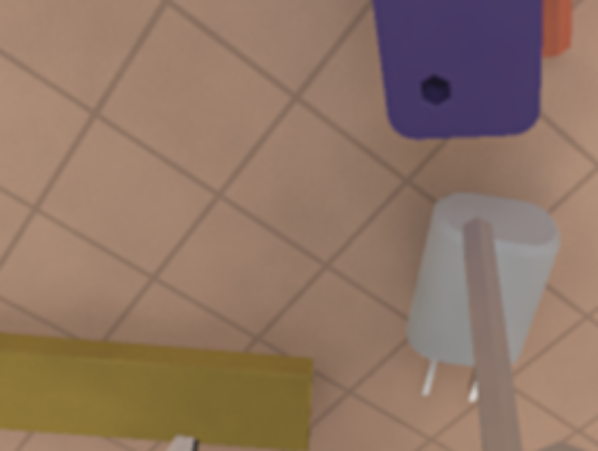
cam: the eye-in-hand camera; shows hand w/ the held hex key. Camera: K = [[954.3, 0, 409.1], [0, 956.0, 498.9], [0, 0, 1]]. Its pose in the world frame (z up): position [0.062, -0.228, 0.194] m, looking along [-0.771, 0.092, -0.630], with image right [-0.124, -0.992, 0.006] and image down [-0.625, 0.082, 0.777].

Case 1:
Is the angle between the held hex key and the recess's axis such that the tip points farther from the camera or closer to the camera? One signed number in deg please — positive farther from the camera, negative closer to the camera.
+5
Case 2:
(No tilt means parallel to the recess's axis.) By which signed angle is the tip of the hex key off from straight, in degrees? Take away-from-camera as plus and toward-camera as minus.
+5°
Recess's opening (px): [435, 92]
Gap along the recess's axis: 2.98 cm
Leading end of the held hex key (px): [476, 230]
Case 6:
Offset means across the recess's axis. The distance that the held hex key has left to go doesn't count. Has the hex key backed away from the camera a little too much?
Yes
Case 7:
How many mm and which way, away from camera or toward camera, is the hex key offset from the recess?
5.7 mm away from the camera.
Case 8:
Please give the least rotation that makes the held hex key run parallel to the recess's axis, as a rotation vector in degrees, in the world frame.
[-7, -4, 0]
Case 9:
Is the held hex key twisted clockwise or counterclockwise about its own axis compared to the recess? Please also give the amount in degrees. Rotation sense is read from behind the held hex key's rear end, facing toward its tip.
7° clockwise
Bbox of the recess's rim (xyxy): [420, 77, 450, 106]
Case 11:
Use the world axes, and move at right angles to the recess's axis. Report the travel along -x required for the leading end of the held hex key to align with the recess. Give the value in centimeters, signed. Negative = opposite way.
-0.75
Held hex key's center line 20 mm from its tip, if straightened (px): [469, 313]
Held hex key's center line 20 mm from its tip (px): [485, 305]
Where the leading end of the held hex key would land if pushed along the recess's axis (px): [486, 129]
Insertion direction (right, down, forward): [0.10, -0.78, 0.62]
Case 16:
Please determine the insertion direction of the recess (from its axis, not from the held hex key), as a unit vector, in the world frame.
[0.00, -0.11, -0.99]
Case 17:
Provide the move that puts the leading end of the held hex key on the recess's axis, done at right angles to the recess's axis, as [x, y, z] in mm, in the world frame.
[7.5, 8.3, -0.9]
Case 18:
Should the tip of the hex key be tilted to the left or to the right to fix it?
The tip should be tilted to the right.
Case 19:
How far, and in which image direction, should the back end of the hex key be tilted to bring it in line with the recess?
6° to the left
